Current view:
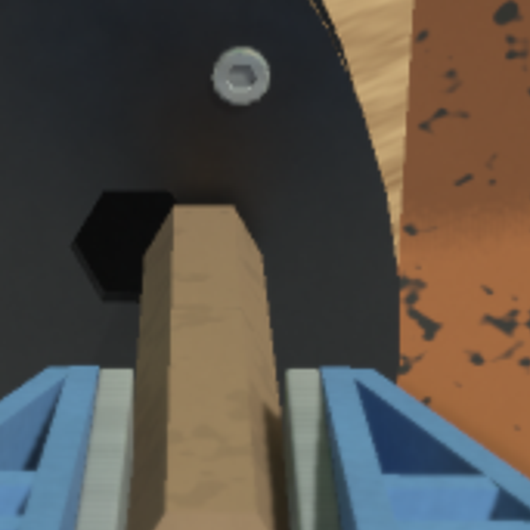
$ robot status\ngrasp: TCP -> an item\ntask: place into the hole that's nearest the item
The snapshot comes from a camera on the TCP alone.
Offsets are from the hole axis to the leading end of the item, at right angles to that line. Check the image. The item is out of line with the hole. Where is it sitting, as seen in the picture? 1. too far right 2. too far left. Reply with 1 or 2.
1
